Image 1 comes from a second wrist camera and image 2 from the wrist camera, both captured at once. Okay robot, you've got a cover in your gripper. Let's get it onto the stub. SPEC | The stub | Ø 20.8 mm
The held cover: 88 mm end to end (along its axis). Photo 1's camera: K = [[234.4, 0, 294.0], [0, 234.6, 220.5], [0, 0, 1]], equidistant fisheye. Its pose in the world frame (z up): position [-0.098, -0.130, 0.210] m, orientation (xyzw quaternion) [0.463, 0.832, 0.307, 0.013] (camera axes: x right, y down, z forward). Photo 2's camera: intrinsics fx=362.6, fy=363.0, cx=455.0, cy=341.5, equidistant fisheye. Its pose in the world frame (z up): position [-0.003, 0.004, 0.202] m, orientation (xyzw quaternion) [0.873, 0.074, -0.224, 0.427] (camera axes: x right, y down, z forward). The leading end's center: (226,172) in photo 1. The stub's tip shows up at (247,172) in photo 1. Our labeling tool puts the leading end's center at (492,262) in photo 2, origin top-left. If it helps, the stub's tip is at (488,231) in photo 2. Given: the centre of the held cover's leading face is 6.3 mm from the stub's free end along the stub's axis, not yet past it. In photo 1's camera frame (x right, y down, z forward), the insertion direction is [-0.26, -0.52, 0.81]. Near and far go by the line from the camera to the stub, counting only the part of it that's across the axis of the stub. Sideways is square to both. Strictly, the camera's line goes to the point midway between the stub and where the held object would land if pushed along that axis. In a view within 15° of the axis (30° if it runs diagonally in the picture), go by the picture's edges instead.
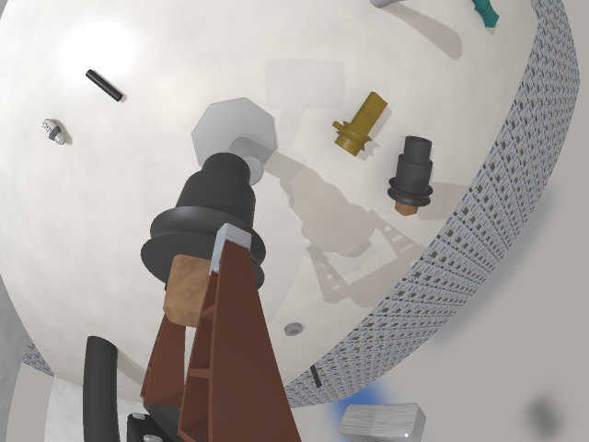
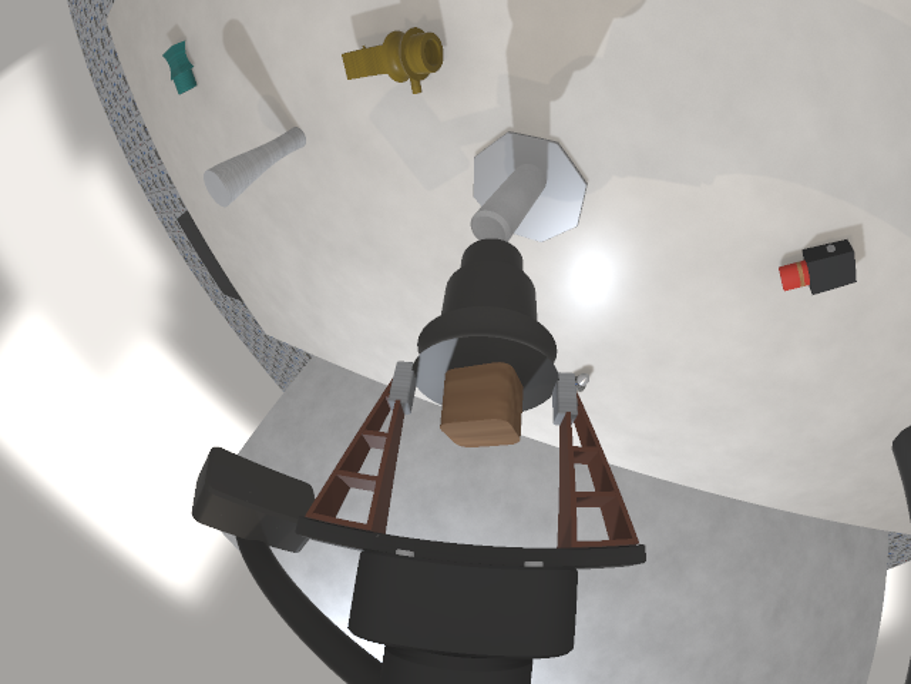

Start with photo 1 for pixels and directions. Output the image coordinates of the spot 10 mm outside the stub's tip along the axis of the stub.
(249,178)
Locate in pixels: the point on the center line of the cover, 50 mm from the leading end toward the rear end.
(208,240)
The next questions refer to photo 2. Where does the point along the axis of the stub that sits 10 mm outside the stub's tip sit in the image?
(480,242)
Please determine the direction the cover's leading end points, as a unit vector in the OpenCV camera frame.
[0.11, -0.79, 0.61]
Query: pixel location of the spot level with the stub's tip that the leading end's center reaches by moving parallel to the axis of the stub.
(497,255)
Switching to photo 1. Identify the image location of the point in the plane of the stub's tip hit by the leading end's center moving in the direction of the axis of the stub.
(226,169)
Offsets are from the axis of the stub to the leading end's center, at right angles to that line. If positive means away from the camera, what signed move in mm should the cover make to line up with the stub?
+4.4 mm
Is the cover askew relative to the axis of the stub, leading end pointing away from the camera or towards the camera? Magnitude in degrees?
towards, 16°
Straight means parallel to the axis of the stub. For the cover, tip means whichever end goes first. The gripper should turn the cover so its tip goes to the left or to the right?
So the tip goes to the left.
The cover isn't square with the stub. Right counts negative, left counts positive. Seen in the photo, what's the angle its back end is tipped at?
13°
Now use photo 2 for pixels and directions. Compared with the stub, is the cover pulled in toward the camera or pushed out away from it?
Pushed out
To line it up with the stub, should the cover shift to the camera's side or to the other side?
the camera's side
